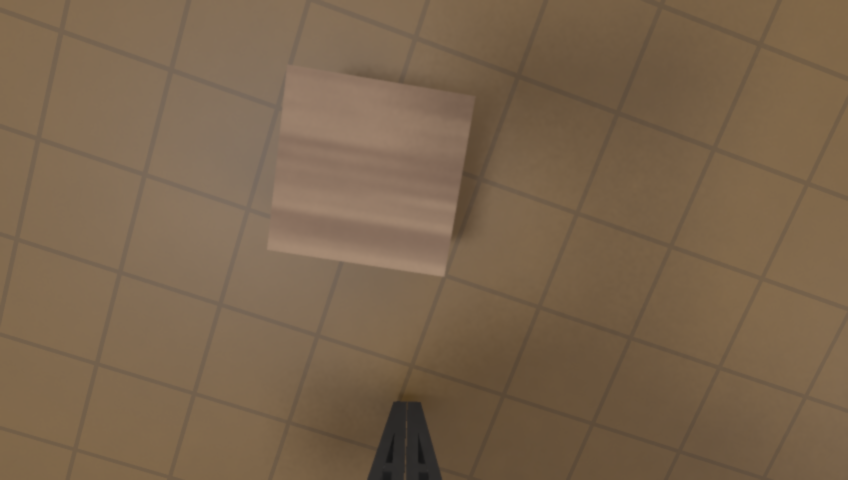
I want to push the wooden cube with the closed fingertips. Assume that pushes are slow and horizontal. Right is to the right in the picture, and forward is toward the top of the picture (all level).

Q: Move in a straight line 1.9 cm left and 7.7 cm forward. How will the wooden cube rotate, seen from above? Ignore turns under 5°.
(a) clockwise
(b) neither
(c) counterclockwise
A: a
